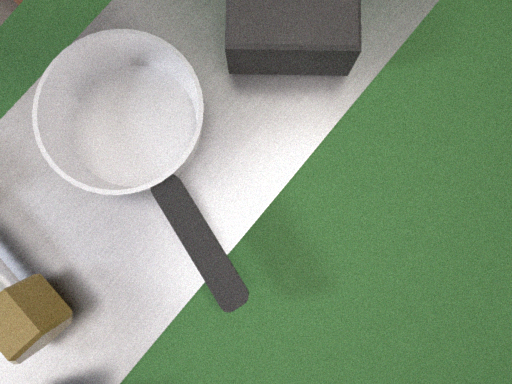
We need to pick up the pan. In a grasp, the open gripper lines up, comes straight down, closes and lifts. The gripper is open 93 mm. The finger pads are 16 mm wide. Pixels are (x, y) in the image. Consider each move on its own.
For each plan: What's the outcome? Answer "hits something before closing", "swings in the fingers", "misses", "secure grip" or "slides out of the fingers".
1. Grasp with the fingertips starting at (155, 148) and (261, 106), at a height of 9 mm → swings in the fingers
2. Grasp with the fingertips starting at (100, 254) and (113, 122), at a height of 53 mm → misses
